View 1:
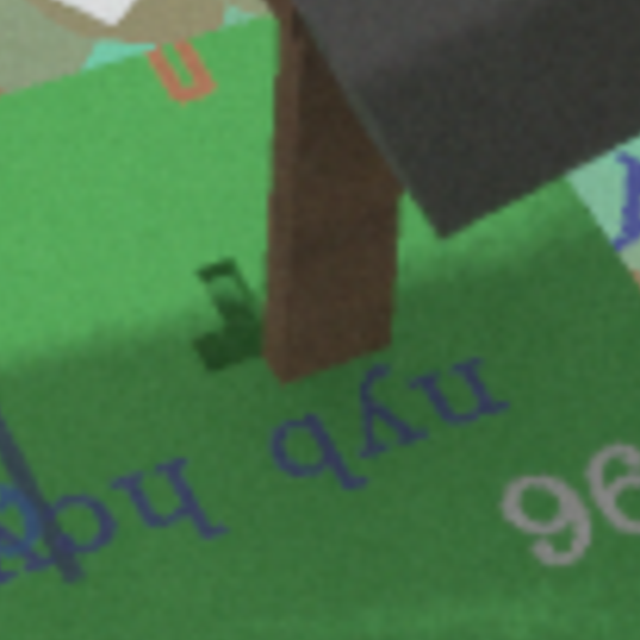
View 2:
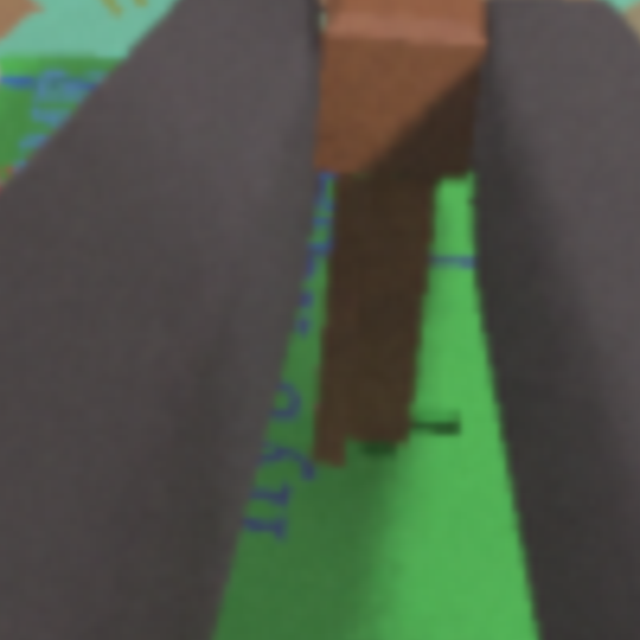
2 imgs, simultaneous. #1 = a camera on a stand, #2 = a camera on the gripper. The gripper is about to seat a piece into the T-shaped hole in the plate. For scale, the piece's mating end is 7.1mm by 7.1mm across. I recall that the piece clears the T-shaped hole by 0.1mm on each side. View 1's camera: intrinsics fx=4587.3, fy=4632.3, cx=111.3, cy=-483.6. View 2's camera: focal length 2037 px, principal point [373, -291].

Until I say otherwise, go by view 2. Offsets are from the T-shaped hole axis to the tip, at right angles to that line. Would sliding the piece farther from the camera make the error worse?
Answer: No

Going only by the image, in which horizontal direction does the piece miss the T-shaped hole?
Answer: Leftward

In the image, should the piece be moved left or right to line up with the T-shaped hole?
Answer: Right

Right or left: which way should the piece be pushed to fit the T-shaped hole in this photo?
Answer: It should be pushed to the right.

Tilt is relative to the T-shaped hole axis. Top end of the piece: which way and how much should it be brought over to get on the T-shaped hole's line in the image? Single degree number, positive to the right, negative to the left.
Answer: -3°
